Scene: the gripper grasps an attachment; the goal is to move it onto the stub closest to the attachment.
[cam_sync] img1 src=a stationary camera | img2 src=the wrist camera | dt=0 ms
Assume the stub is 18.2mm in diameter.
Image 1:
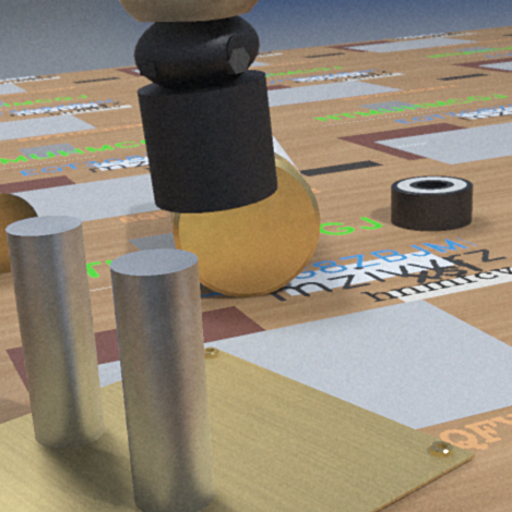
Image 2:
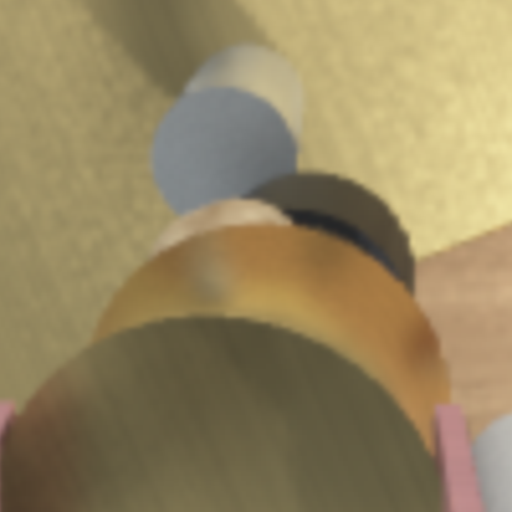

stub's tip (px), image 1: (153,261)
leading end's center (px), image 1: (216,195)
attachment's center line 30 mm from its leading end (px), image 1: (194,36)
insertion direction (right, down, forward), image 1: [0.06, 0.93, 0.36]
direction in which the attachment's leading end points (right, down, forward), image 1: [0.13, 0.92, 0.38]
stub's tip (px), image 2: (223,159)
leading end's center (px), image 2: (312,273)
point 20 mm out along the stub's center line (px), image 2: (211,189)
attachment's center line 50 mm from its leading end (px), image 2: (262,411)
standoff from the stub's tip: 15 mm
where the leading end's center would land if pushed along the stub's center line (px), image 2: (313,245)
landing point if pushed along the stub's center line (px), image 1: (220,268)
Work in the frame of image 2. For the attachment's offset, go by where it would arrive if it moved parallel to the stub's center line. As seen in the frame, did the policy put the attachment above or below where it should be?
Below
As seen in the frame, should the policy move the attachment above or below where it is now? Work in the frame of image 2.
Above
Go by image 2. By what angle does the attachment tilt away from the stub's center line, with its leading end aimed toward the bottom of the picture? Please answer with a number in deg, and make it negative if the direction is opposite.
0
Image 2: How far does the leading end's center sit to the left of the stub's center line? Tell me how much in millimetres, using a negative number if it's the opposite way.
-11
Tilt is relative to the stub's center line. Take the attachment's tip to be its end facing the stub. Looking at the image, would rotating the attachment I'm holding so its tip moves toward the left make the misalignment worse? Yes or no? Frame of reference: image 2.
No
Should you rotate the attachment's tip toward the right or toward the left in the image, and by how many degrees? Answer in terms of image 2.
Toward the left, 4°
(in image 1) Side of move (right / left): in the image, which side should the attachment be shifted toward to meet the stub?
Left
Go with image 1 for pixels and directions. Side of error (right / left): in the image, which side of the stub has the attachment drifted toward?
Right
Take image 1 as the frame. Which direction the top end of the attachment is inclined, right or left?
It is inclined to the left.
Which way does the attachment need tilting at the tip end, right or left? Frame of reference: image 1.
Left
